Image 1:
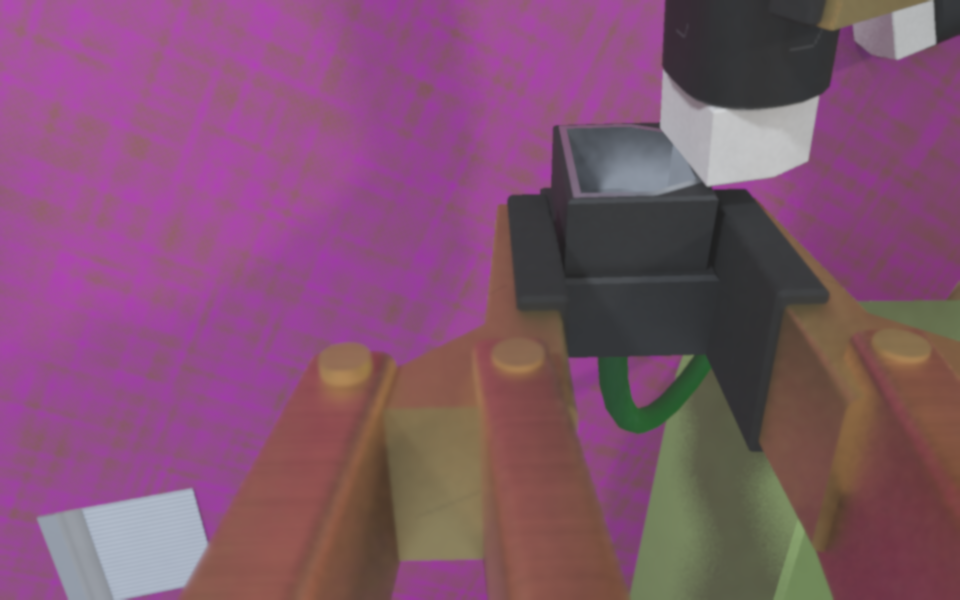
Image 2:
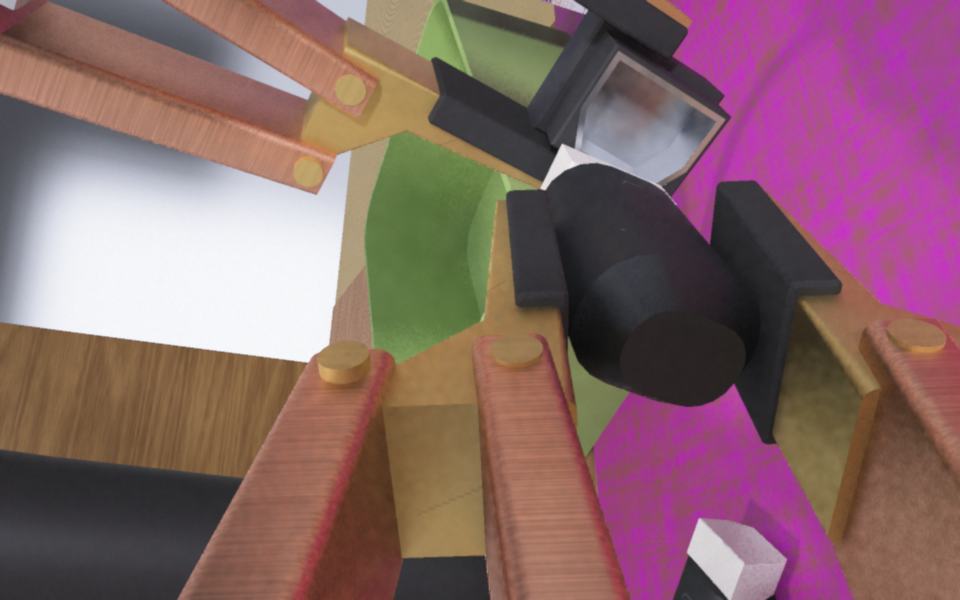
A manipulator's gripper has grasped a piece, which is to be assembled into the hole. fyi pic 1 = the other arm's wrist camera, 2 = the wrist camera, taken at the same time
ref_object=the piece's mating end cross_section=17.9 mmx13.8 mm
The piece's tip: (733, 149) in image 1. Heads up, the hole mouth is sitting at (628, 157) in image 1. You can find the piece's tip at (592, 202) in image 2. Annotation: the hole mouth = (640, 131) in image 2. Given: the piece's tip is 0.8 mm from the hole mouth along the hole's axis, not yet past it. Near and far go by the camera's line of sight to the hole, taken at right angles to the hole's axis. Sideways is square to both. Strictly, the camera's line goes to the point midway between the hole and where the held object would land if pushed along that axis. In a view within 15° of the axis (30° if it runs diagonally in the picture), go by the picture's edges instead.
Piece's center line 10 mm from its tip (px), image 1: (741, 73)
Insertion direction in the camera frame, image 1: [0.03, 0.80, 0.60]
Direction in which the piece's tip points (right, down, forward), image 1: [0.09, 0.81, 0.58]
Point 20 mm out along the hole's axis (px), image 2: (670, 176)
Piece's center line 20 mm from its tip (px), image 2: (619, 250)
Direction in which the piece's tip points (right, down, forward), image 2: [-0.07, -0.45, 0.89]
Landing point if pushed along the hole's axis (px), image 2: (591, 200)
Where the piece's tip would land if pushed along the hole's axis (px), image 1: (732, 154)
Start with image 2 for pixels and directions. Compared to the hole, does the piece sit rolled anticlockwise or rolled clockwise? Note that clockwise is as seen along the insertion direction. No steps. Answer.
Anticlockwise
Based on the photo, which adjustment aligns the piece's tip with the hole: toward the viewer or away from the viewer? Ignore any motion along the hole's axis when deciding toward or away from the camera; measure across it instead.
Toward
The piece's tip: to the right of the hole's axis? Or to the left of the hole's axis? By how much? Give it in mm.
11.8 mm left
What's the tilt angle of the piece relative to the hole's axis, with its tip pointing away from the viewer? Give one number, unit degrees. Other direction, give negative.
1
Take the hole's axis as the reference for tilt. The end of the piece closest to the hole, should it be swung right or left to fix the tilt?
It should be swung right.
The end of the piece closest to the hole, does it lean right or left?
It leans left.
